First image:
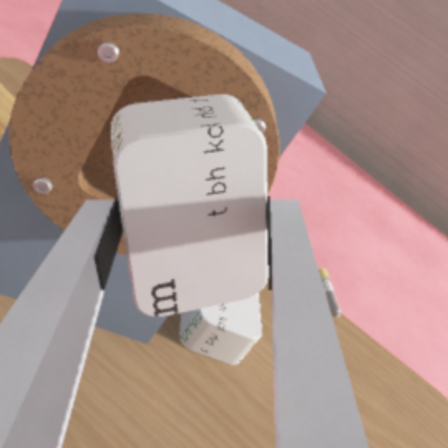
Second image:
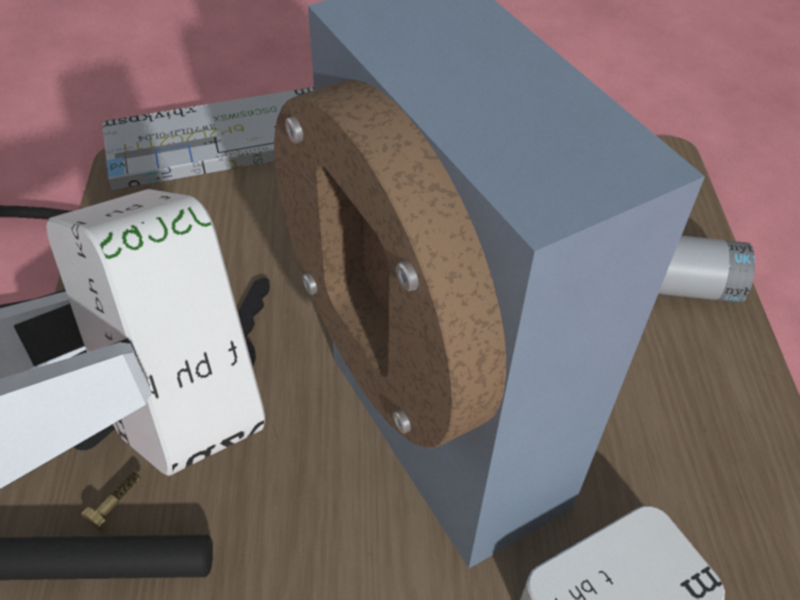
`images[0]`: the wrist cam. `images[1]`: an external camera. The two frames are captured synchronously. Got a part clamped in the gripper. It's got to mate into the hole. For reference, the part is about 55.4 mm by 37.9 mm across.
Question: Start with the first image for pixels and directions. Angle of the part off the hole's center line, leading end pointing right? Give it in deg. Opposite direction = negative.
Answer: -10.5

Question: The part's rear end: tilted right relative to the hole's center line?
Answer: yes

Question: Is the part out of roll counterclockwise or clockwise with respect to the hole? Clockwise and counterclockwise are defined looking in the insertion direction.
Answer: counterclockwise

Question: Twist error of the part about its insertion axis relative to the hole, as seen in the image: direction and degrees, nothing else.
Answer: counterclockwise 31.6°

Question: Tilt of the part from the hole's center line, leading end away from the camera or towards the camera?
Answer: away

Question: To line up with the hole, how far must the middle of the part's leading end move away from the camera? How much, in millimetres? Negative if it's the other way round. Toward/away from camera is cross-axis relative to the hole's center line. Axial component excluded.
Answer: 16

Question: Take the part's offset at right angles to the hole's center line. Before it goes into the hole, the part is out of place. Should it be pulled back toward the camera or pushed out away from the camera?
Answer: Pushed out

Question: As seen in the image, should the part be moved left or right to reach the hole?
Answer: Left

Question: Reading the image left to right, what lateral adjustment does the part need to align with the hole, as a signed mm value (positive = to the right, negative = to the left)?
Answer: -13 mm
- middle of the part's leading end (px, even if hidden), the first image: [184, 185]
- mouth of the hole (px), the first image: [149, 153]
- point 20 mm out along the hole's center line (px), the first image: [143, 182]
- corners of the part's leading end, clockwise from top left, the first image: [110, 108], [241, 93], [246, 249], [133, 269]
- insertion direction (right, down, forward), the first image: [-0.06, -0.50, 0.86]
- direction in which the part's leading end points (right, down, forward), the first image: [-0.26, -0.41, 0.87]
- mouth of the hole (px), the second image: [353, 276]
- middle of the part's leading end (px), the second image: [204, 308]
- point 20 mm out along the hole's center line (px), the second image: [285, 304]
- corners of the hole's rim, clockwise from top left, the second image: [314, 153], [389, 250], [388, 387], [325, 295]
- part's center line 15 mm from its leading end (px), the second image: [142, 332]
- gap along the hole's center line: 42 mm
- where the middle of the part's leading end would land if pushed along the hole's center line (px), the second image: [364, 243]
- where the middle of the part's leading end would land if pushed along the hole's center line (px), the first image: [190, 121]

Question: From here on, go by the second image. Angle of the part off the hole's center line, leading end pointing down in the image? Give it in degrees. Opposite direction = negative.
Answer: 0.4
